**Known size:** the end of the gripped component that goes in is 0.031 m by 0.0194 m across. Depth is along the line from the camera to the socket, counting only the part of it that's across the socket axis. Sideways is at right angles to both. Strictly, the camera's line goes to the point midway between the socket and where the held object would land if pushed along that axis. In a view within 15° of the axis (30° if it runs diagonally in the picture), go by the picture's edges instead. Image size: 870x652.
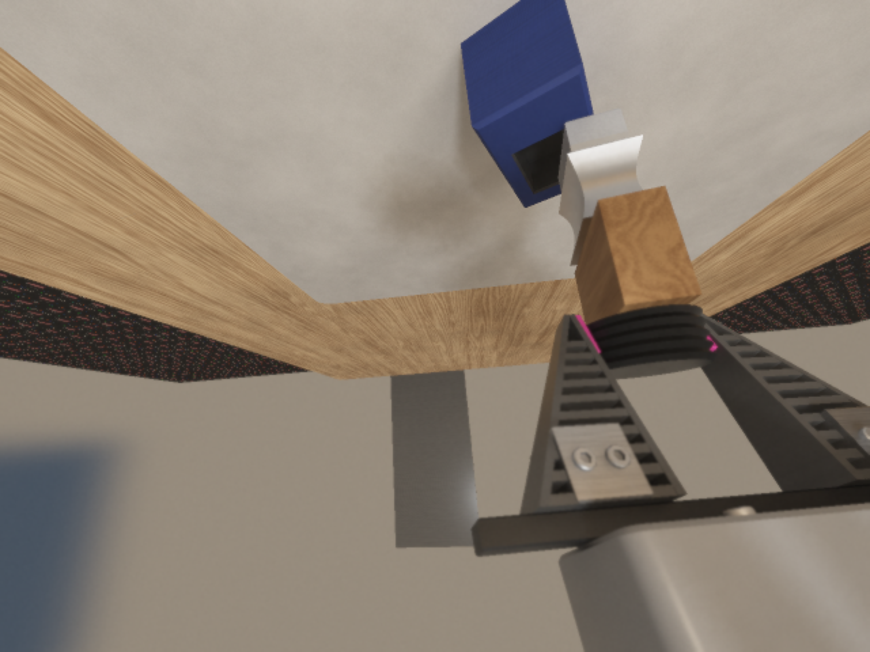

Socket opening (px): (546, 165)
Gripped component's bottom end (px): (585, 144)
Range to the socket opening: 17.8 cm
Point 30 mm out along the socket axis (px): (558, 222)
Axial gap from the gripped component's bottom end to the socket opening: 0.9 mm
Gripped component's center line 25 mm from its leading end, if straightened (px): (598, 194)
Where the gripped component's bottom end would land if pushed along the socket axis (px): (584, 142)
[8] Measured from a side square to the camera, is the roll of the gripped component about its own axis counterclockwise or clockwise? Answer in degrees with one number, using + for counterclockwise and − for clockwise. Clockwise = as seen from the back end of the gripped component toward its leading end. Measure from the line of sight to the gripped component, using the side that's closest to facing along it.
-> -17
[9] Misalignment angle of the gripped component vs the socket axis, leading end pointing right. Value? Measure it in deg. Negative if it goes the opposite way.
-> 0
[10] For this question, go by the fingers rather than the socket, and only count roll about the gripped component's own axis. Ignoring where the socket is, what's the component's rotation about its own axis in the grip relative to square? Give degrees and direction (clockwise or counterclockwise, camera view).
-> 21° counterclockwise
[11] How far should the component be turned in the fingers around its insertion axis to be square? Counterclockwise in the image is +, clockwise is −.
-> -21°
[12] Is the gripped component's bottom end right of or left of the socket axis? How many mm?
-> 16.3 mm right
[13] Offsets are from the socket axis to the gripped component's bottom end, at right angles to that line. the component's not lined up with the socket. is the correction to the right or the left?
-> to the left
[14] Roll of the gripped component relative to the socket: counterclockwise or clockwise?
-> Clockwise
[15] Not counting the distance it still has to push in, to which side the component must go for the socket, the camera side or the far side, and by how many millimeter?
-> To the far side, 4.7 mm.
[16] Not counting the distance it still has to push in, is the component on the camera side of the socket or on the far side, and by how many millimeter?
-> On the camera side, 4.7 mm.
